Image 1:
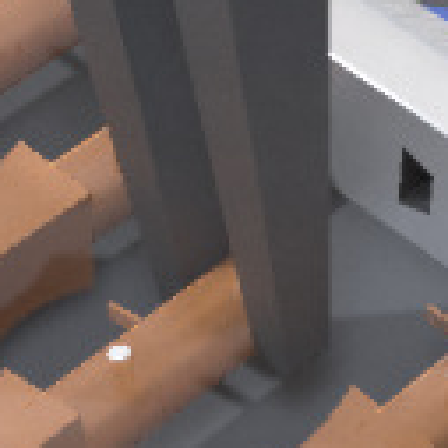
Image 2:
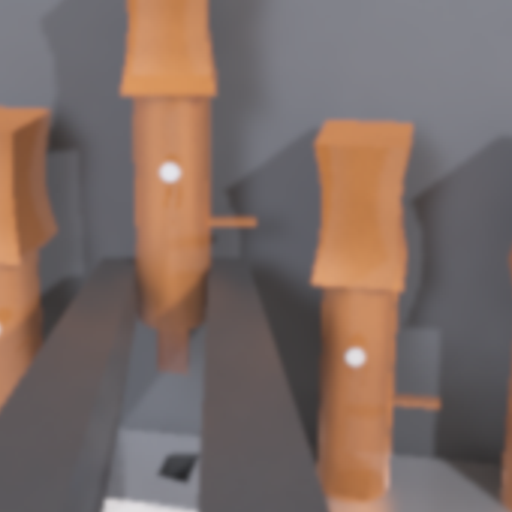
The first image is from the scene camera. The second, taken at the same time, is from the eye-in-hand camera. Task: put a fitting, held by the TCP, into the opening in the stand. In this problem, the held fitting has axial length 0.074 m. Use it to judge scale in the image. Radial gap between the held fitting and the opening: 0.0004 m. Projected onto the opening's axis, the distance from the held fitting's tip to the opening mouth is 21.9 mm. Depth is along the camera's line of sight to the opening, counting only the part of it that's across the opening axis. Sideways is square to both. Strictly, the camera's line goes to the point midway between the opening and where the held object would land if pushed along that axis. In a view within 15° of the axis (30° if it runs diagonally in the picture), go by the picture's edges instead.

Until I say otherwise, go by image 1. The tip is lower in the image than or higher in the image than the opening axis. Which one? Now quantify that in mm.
1.0 mm higher
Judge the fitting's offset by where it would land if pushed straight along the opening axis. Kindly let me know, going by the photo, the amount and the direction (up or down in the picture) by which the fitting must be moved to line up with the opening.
Down, 1.0 mm
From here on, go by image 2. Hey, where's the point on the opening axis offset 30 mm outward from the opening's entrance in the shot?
[176, 317]
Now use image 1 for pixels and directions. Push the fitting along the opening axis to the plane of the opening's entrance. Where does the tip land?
[416, 176]
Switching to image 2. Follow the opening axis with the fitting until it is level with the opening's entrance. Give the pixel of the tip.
[176, 471]
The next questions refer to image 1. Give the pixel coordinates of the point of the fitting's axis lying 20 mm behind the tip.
[215, 325]
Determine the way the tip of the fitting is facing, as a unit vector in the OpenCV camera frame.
[0.69, -0.51, 0.52]
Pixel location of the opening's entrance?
[415, 185]
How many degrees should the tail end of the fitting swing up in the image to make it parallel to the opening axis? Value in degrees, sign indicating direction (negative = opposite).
0
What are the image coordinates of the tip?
[313, 252]
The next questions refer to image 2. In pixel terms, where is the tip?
[174, 362]
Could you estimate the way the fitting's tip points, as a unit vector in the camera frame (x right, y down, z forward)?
[0.00, 0.96, 0.28]
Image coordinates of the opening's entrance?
[178, 466]
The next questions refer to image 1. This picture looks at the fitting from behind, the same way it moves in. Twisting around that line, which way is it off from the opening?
Counterclockwise.
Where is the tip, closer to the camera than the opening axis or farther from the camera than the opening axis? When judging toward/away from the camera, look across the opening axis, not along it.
closer
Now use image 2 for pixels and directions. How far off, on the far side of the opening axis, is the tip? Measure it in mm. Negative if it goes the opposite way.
-1.8
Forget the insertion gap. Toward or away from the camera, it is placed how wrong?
Too much toward the camera
